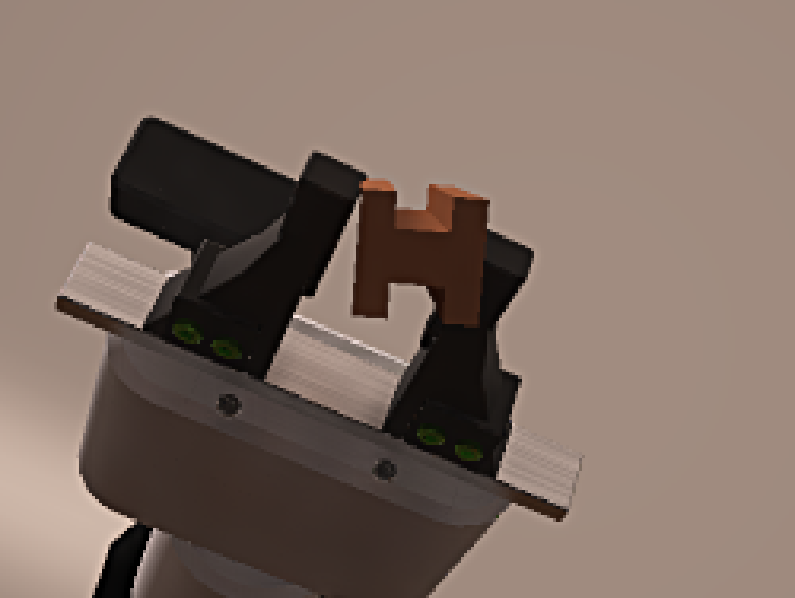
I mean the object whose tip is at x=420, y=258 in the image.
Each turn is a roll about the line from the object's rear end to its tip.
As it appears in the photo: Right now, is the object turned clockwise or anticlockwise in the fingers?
Anticlockwise
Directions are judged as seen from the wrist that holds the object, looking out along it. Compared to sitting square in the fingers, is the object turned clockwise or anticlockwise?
Clockwise
